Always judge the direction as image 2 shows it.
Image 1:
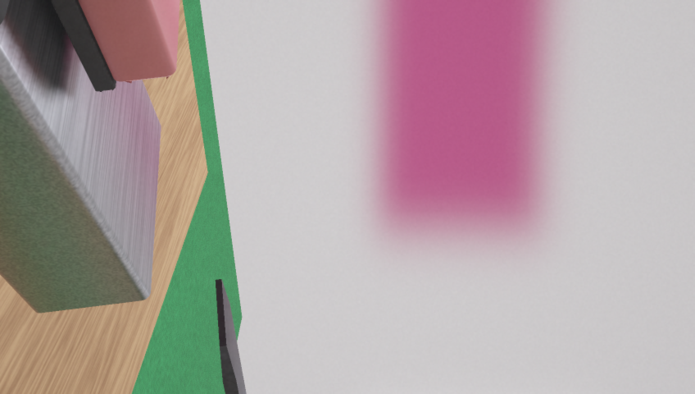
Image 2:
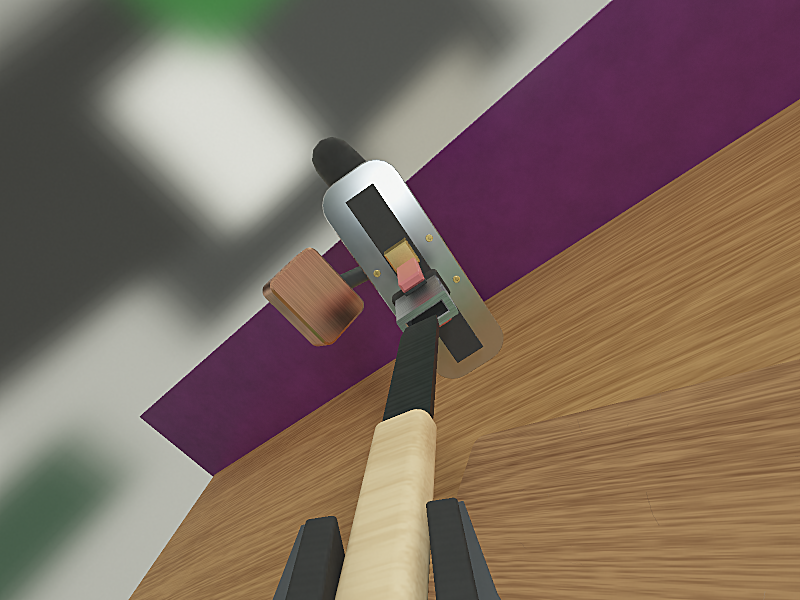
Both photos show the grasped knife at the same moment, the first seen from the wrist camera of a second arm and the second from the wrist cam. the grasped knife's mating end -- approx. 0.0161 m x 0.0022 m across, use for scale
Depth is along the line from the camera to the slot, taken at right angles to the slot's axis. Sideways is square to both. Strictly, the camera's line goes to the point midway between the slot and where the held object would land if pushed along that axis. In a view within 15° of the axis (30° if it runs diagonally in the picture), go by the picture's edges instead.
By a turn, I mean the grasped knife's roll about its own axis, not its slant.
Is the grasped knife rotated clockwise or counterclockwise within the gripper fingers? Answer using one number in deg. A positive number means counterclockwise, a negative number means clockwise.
21

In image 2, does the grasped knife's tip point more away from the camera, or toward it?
away

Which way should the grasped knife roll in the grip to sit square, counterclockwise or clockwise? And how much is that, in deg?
21° clockwise
